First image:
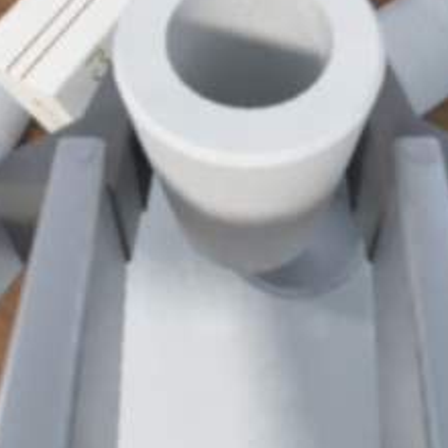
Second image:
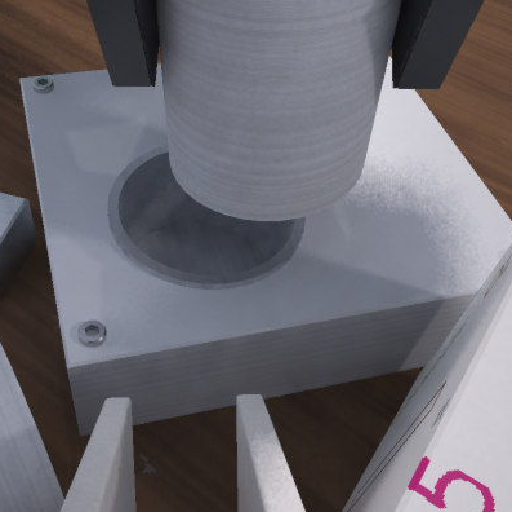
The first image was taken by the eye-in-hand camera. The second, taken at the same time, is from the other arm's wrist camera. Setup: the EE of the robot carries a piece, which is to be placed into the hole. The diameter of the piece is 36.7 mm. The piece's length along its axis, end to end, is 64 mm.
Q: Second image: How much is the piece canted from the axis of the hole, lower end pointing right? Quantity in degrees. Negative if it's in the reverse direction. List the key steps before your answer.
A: Lower end at (265, 151)
20 mm back along its center line: (272, 54)
If it were straight, that would be at (284, 55)
The difference has a component of 12.5 px left
At about 6.11 px/mm, that's 12.5 / 6.11 = 2.0 mm
Its upper end leans asin(2.0 / 20) = 6° that way, so its lower end points right
=> 6
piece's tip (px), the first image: (249, 192)
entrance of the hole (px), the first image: (292, 213)
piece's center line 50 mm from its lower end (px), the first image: (249, 87)
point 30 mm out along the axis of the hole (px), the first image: (288, 172)
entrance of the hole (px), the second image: (206, 206)
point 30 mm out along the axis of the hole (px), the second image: (221, 81)
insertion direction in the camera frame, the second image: [-0.05, 0.58, 0.81]
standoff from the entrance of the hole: 16.3 mm
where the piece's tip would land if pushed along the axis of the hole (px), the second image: (253, 212)
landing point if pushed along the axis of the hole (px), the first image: (255, 213)
